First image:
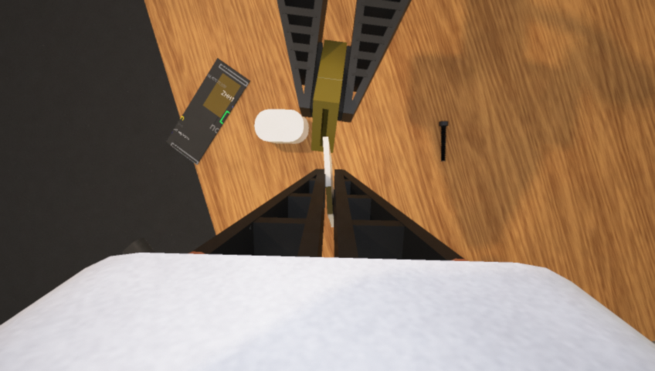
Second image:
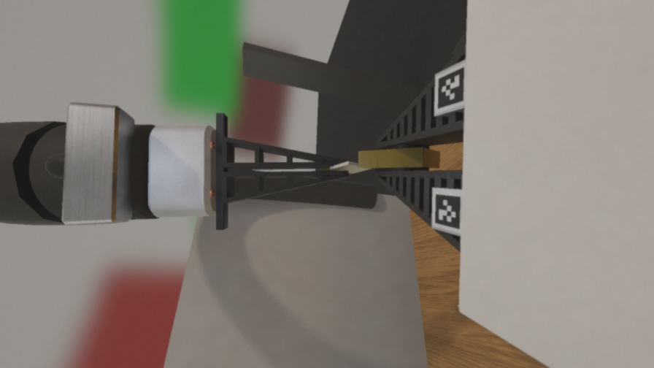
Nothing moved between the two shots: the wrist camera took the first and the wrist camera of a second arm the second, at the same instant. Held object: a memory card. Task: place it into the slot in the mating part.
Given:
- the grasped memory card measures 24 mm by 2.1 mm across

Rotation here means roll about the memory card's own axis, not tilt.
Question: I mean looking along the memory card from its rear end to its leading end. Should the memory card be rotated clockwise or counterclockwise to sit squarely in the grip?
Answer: clockwise

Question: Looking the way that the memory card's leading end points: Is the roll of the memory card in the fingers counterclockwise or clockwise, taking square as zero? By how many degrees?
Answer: counterclockwise, 4°

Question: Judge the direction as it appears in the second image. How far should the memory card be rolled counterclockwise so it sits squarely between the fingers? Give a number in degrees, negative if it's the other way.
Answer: 4

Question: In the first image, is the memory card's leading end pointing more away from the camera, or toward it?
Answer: away
